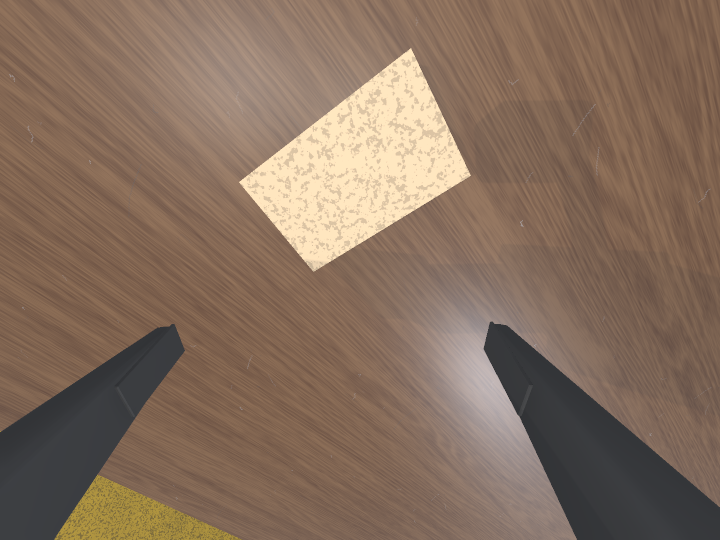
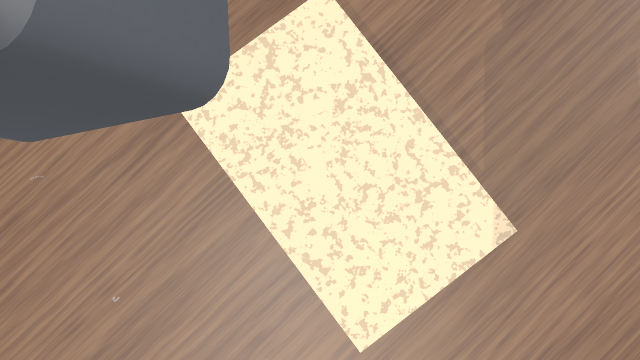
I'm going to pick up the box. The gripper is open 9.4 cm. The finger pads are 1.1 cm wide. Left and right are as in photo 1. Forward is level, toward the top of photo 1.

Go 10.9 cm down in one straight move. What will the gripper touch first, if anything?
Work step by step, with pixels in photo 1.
Path of the gripper's tip: (332, 336) to (348, 222)
Height above the table: 9.6 cm to -1.3 cm
After 9.7 cm, a finger hits the table at (266, 221).
Answer: The table
